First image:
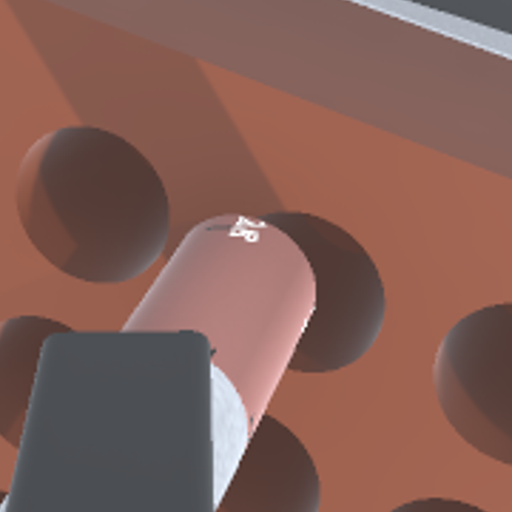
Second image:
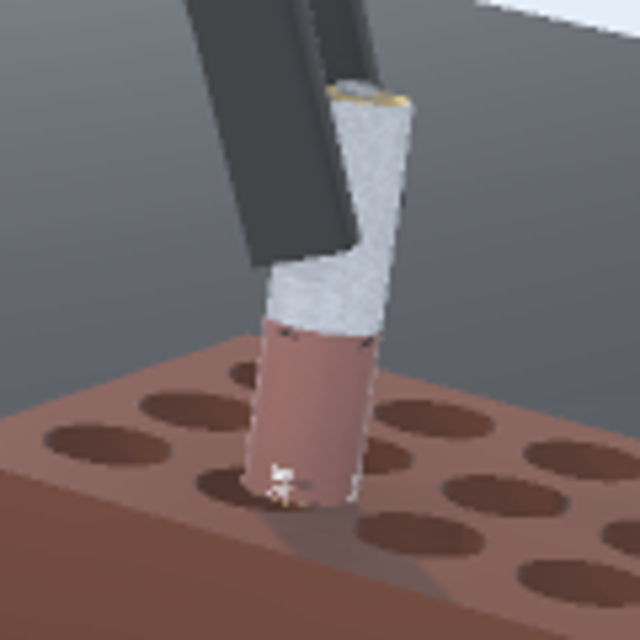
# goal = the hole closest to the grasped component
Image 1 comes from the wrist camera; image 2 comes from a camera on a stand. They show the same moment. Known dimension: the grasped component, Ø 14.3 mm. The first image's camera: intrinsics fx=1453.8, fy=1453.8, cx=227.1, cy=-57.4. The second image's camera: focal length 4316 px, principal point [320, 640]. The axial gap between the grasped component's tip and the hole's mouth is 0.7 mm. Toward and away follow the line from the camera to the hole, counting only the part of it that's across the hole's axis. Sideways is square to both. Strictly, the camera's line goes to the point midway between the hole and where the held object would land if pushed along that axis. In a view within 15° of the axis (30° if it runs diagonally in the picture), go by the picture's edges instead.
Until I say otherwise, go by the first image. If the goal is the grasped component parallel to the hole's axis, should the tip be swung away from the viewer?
yes
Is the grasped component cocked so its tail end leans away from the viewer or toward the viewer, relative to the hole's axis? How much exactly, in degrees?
4° away
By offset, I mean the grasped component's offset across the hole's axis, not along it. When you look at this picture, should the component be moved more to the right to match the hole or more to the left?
right
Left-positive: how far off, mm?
5 mm
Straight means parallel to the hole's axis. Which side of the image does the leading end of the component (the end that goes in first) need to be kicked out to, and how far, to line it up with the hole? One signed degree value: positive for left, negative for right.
-3°
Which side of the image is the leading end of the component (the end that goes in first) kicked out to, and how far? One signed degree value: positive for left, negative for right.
3°
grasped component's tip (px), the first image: [246, 278]
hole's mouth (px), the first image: [299, 293]
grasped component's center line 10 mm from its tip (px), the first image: [213, 335]
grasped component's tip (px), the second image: [299, 493]
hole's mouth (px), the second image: [261, 489]
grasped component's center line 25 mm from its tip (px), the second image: [327, 296]
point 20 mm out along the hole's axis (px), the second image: [279, 335]
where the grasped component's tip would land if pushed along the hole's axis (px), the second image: [298, 499]
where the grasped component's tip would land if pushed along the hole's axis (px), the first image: [248, 275]
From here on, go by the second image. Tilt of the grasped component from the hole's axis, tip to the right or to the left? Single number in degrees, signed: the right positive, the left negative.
-1
